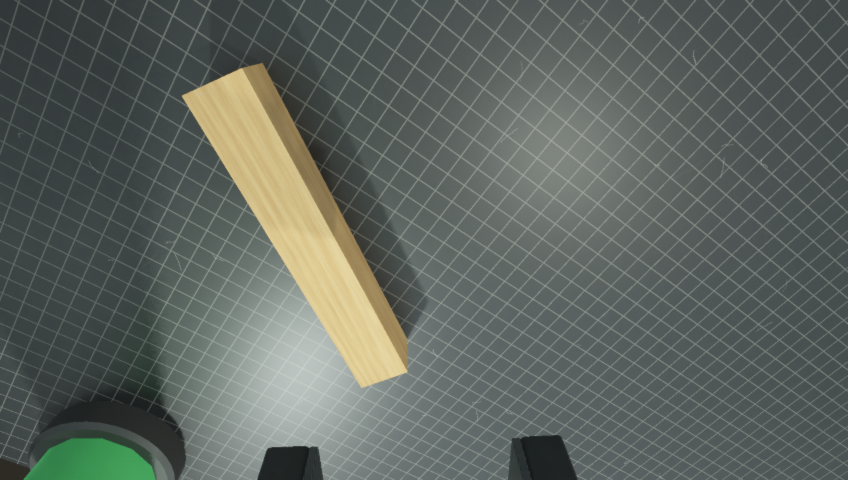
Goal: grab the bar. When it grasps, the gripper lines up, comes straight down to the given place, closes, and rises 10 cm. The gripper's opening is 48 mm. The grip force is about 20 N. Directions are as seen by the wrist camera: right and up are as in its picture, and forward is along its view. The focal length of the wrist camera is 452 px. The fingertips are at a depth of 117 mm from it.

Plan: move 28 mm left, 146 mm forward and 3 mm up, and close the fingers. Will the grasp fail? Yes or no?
No

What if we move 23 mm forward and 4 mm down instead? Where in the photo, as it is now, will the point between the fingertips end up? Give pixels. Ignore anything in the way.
(417, 448)

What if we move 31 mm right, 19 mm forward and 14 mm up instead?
(519, 393)

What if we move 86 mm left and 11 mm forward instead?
(113, 452)

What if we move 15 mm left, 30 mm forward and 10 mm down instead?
(373, 457)

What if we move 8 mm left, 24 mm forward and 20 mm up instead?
(393, 369)
